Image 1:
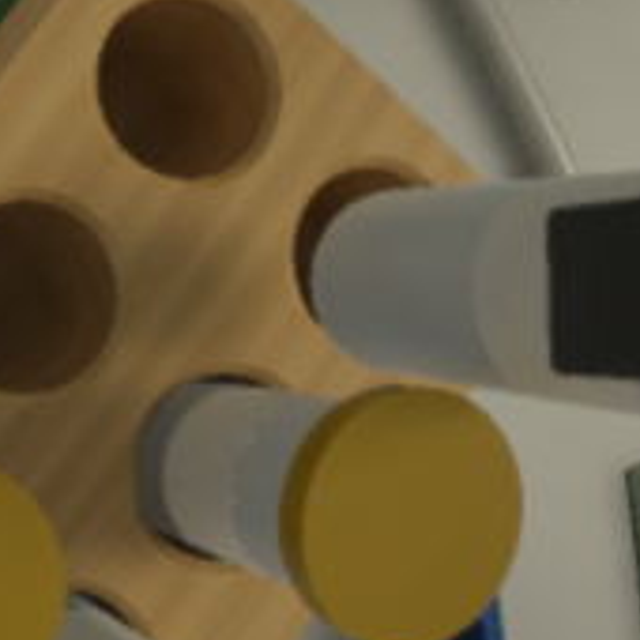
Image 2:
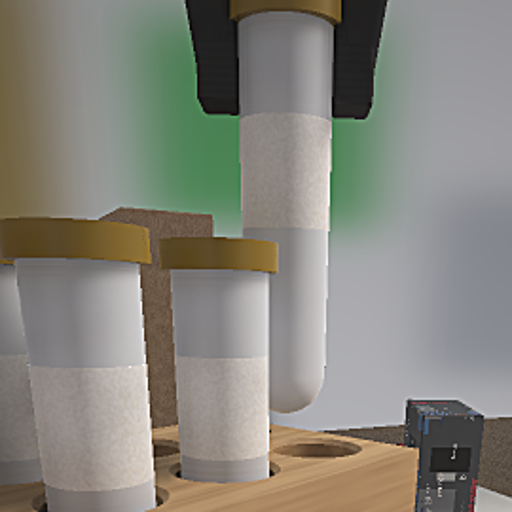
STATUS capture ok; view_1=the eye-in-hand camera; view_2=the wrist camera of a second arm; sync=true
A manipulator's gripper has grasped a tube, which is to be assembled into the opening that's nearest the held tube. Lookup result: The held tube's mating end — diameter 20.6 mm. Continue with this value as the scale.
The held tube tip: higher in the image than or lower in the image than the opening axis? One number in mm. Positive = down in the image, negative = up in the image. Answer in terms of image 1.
+2.6

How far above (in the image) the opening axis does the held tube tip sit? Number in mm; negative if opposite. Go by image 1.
-2.6
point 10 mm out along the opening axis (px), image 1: [414, 254]

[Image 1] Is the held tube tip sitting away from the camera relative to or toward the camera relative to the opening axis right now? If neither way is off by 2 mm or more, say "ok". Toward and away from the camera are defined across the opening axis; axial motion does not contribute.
toward

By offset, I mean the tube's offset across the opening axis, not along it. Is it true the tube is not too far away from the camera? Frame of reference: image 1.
Yes
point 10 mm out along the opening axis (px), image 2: [314, 410]
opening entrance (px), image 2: [314, 447]
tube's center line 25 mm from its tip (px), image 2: [284, 310]
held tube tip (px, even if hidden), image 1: [358, 280]
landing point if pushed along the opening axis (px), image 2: [284, 449]
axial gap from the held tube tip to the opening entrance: 10.0 mm
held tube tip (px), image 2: [284, 411]
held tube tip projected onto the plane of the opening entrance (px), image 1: [322, 282]
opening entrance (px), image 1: [376, 257]
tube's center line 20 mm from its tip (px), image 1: [441, 283]
